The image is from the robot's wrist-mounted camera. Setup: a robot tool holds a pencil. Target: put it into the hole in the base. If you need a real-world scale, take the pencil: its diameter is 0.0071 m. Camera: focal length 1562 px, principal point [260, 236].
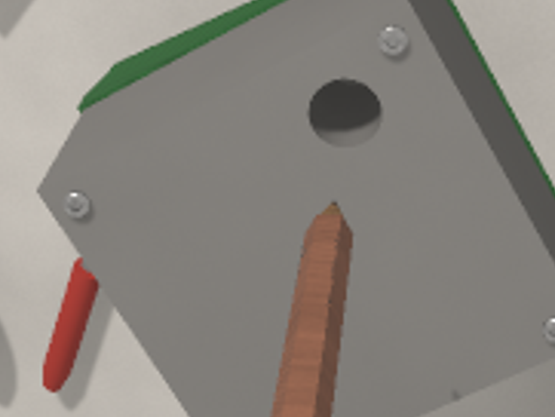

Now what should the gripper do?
It's lined up and straight, so guide it straight in.
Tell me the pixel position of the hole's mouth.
[345, 113]
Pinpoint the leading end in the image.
[334, 203]
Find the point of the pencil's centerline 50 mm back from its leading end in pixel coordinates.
[309, 363]
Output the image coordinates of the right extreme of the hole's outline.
[381, 118]
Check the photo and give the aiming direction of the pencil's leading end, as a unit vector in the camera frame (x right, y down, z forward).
[0.10, -0.42, 0.90]
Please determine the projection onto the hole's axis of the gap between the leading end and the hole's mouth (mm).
38 mm
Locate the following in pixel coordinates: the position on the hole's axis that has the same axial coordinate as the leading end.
[332, 199]
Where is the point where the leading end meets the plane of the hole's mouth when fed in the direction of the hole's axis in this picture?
[346, 116]
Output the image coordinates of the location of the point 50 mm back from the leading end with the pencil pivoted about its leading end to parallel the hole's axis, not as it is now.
[310, 365]
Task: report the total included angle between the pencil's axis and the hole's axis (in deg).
0°
